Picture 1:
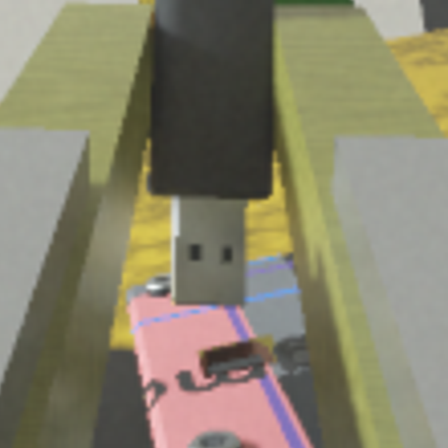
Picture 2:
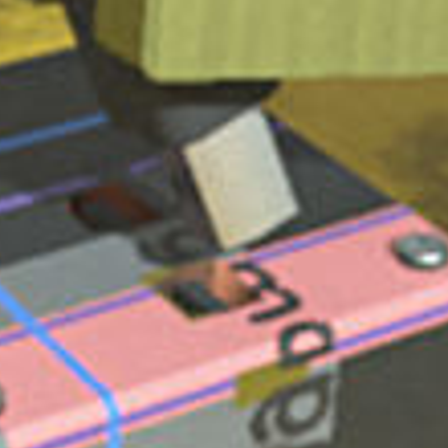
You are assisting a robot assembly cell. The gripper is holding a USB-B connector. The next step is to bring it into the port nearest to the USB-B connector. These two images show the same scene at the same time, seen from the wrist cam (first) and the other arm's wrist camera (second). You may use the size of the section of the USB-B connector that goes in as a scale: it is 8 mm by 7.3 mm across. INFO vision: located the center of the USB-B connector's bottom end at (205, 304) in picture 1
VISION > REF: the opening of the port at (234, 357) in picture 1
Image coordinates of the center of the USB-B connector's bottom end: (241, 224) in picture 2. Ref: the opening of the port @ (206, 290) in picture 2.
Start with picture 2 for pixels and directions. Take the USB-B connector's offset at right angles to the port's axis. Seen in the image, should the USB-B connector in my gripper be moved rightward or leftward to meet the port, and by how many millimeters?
Leftward, 2.8 mm
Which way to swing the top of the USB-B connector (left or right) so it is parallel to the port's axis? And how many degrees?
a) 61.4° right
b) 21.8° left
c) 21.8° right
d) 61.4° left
c
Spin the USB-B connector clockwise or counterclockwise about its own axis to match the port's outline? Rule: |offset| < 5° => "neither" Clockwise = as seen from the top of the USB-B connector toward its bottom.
neither
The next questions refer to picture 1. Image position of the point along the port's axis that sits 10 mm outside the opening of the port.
(218, 274)
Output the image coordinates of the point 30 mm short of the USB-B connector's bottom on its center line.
(212, 46)
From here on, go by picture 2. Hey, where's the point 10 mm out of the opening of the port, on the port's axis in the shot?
(211, 193)
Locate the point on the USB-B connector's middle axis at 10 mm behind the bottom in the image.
(203, 126)
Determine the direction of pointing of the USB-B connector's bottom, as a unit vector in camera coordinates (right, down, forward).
[0.34, 0.79, 0.51]
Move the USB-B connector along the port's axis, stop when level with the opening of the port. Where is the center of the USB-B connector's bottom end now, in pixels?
(236, 296)
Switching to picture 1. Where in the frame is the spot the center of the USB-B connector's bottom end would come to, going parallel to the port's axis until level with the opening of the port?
(217, 368)
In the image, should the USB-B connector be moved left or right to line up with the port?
Right
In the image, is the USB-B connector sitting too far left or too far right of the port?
Left
